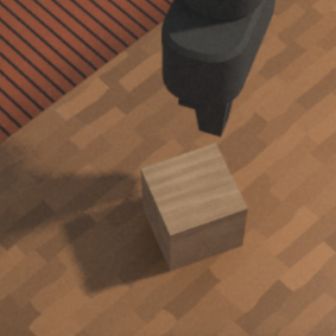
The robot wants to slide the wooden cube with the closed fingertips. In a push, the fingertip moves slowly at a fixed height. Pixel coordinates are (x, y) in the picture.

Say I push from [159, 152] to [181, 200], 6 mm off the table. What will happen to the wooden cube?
It slides along with almost no turn.
